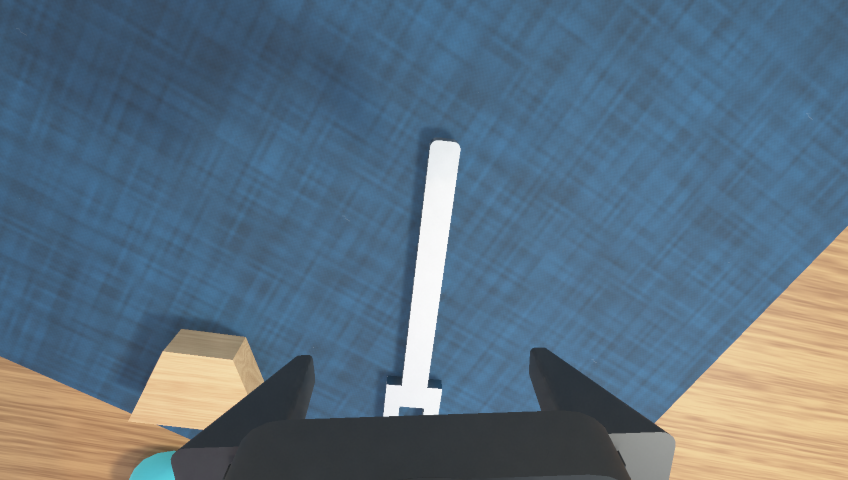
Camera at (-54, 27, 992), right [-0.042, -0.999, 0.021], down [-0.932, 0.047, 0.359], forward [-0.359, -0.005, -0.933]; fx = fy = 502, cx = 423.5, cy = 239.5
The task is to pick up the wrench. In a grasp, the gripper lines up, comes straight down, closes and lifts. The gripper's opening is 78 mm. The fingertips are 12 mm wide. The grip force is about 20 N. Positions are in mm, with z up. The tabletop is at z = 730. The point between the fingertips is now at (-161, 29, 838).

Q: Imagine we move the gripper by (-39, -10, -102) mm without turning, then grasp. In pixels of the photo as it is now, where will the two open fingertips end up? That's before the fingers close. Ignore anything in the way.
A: (371, 319) and (505, 314)

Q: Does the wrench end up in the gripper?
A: Yes.
